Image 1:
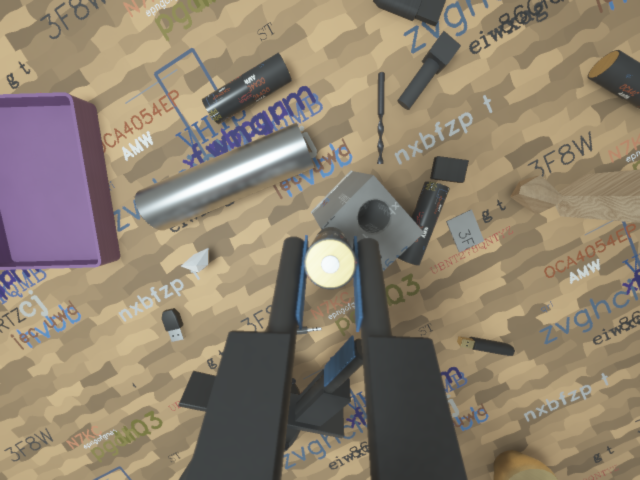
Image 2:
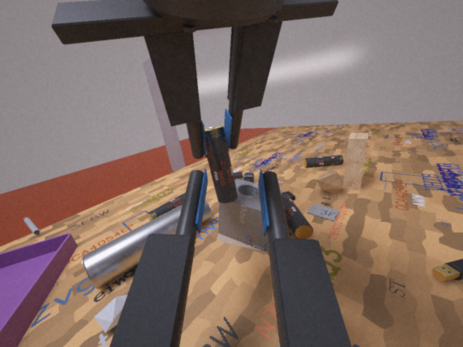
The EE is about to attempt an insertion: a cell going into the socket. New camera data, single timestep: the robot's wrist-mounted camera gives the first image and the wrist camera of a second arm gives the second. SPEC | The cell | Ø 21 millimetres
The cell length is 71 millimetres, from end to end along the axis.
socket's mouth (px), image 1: (374,216)
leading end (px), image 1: (330,242)
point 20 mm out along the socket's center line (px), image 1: (386,224)
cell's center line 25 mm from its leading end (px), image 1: (330,247)
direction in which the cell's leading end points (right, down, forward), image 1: [0.04, -0.11, 0.99]
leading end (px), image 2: (227,198)
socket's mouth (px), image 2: (248,189)
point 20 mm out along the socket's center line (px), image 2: (250,174)
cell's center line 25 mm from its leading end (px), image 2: (222,175)
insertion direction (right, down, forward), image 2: [-0.04, 0.89, 0.45]
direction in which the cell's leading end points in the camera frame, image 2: [0.21, 0.92, 0.33]
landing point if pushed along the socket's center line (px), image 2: (227,201)
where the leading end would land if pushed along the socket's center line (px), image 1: (329,240)

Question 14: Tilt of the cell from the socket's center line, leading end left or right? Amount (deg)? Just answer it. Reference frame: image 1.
11.0° right

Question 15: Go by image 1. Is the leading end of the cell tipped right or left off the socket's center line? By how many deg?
11.0° right

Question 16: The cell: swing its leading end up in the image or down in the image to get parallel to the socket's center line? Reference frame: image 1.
up

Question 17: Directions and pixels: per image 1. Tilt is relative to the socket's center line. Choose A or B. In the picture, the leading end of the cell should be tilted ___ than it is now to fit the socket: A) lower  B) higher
B

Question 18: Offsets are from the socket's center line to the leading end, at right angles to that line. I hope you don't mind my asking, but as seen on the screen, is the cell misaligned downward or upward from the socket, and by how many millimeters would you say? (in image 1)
Downward, 15.4 mm

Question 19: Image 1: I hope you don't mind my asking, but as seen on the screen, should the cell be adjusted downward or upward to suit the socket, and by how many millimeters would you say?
Upward, 15.4 mm

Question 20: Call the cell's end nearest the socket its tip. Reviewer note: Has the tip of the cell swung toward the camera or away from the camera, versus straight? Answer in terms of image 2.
The tip has swung 5.5° toward the camera.
